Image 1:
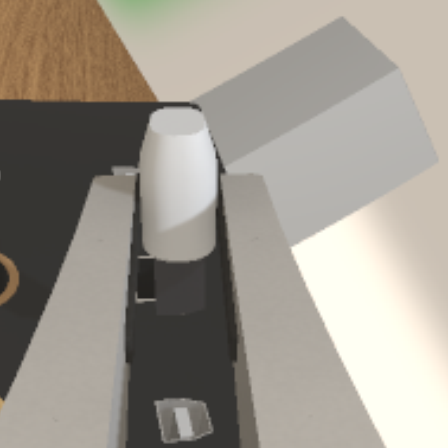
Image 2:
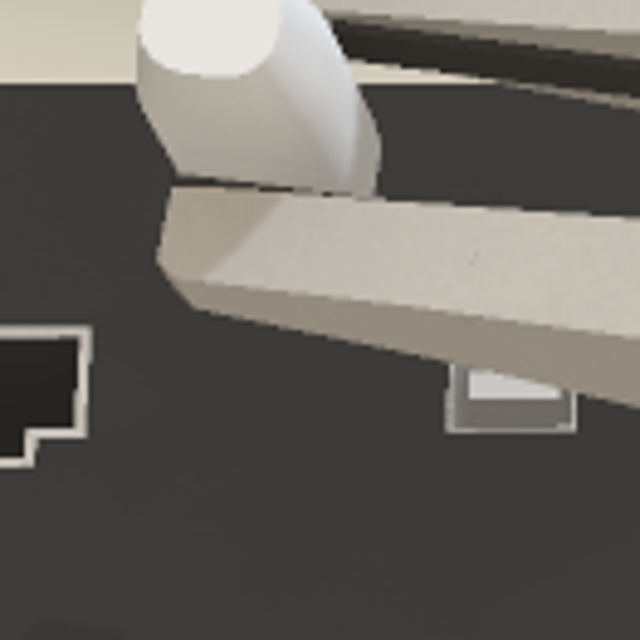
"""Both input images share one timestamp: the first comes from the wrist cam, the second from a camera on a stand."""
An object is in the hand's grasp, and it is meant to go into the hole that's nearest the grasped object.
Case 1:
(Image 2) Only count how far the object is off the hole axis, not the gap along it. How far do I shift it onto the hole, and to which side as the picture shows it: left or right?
9 mm to the right
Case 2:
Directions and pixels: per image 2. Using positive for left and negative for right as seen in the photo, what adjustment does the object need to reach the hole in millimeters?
-9 mm
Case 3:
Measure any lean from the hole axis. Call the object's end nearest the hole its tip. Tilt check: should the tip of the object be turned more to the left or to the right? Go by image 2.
left
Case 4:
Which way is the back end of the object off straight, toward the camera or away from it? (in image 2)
Toward the camera, by 4.8°.
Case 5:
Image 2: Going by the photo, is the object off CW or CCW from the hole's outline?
It's off 9.3° CW.
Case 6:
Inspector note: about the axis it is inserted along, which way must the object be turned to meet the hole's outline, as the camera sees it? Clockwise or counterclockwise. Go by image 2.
counterclockwise
